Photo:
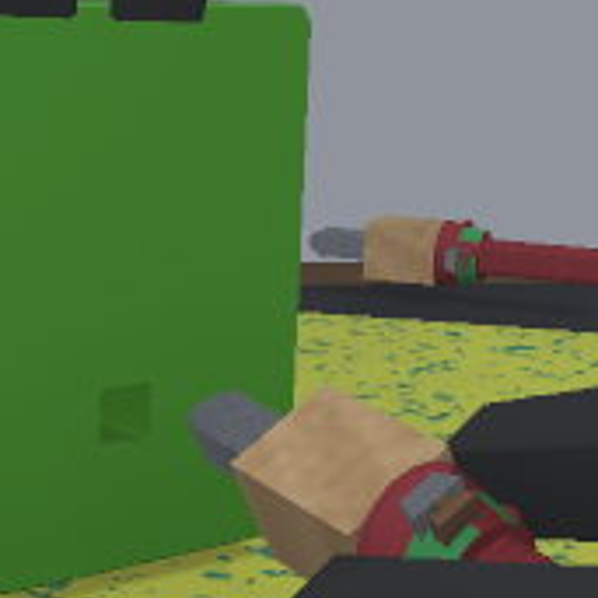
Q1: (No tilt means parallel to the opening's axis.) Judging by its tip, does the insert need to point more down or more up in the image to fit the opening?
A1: down
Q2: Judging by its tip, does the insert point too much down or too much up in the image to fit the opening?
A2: up
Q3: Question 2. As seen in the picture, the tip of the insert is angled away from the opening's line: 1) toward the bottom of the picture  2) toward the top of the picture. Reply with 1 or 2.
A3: 2
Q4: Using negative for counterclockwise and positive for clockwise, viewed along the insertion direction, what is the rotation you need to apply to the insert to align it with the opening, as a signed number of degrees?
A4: +32.2°
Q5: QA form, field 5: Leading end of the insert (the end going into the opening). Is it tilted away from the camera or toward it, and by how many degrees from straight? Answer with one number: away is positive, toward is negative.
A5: -3.7°
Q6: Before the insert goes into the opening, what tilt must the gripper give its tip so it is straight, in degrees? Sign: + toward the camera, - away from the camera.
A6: -3.7°
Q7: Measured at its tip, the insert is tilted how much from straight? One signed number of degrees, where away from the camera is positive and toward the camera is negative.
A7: -3.7°
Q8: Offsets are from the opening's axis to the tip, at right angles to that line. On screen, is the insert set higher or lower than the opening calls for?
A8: higher
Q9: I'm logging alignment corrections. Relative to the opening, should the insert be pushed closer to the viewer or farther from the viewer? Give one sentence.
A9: It should be pushed closer to the viewer.
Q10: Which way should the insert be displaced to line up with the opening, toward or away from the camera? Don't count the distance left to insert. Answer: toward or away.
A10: toward
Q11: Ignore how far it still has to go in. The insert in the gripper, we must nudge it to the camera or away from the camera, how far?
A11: To the camera, 1.5 mm.
